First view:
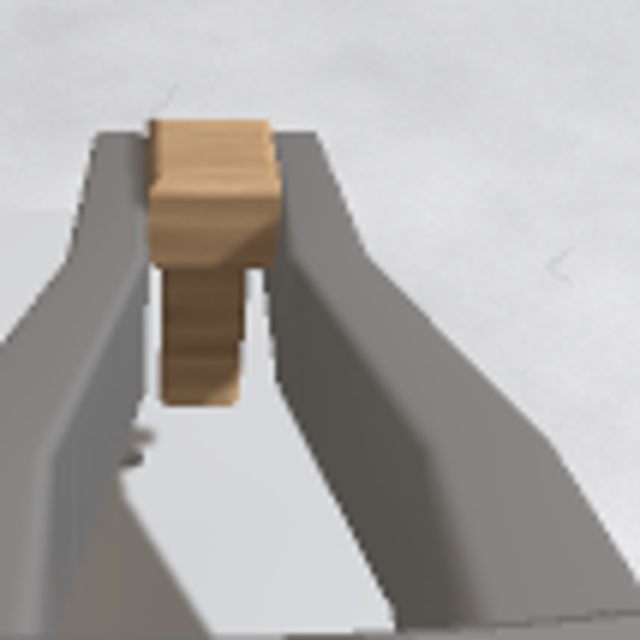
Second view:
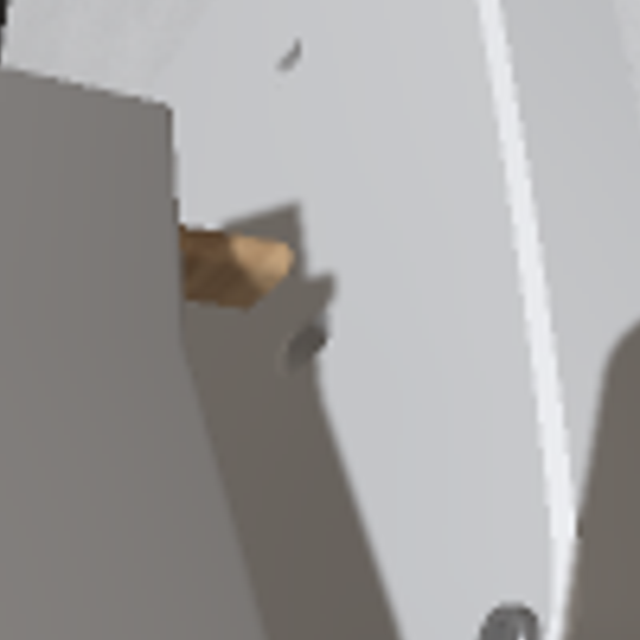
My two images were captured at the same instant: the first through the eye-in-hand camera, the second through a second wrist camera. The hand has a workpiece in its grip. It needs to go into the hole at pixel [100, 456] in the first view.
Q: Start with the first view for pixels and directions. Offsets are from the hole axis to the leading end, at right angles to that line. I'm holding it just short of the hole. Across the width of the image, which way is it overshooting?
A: To the right.
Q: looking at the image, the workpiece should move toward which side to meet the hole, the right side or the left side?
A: the left side
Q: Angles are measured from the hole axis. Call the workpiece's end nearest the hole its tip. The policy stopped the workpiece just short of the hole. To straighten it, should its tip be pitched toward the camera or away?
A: Its tip should be pitched toward the camera.
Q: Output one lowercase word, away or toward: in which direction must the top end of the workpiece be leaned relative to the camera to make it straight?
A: away
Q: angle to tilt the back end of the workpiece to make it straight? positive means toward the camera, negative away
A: -2.1°
